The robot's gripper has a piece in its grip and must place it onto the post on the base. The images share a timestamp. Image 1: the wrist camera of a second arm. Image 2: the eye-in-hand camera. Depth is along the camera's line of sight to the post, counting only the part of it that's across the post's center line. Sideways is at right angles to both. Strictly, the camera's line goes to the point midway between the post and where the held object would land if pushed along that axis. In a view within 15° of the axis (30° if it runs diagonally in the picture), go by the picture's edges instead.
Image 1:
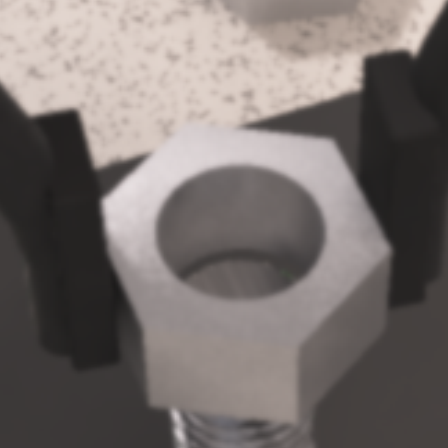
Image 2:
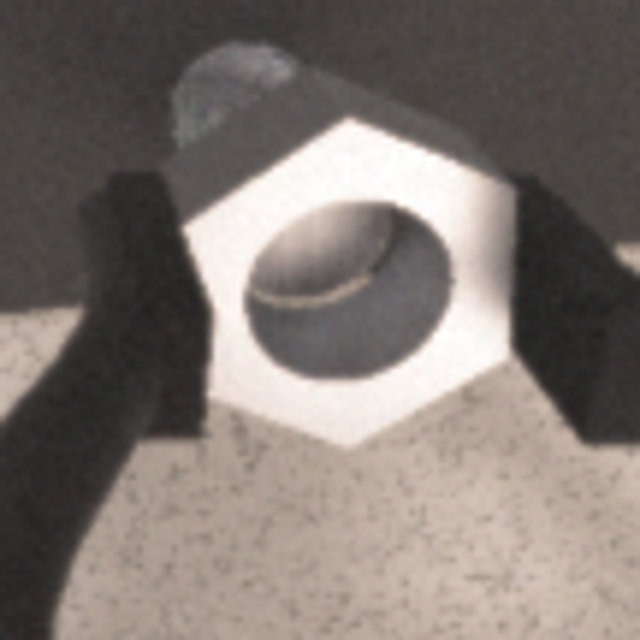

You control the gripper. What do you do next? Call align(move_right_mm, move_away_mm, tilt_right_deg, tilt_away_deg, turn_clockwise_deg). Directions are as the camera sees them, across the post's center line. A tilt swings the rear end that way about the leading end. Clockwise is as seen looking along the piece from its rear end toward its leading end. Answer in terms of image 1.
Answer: align(-0.1, -0.3, 0, 0, 0)
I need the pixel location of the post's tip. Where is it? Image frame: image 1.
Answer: [241, 317]
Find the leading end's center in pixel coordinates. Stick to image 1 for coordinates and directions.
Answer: [242, 313]
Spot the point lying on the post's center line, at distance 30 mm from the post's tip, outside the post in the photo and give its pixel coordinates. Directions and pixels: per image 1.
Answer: [237, 164]
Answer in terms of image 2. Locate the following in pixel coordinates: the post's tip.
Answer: [305, 224]
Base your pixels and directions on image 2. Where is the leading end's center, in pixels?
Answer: [308, 223]
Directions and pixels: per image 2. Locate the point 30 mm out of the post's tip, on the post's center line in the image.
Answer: [381, 357]
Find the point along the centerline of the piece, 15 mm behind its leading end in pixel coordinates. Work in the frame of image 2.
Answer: [343, 284]
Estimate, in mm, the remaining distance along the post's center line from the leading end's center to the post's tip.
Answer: 0.3 mm
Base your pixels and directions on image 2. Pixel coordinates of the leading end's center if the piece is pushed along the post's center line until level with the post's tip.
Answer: [308, 222]
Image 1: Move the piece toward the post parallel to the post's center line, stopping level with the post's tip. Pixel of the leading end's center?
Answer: [242, 315]
